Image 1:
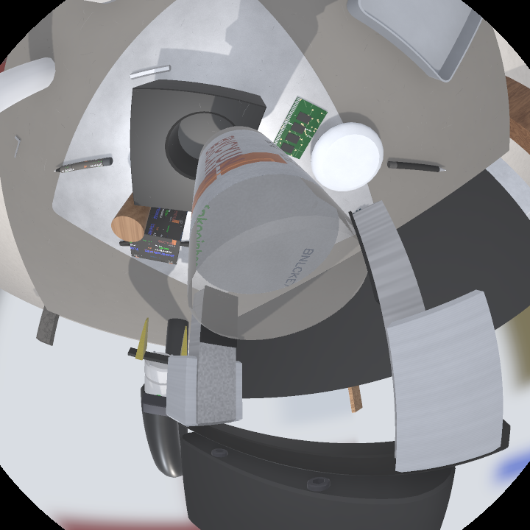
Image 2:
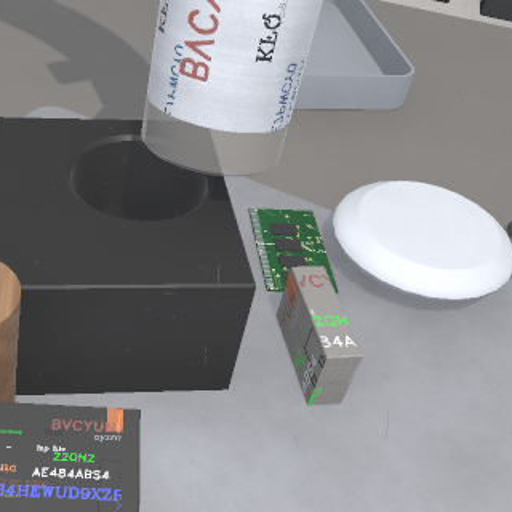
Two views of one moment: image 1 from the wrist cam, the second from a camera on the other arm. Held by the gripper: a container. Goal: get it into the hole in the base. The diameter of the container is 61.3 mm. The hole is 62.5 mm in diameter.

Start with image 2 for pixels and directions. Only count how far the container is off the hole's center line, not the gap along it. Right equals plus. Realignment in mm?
-29.2 mm

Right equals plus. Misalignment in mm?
29.2 mm

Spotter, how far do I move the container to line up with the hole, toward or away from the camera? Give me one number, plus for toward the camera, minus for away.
+5.7 mm

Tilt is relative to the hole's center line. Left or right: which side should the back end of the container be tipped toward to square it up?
Left

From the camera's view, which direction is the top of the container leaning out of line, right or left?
Right

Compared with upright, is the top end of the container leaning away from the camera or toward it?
away

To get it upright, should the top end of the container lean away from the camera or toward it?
toward
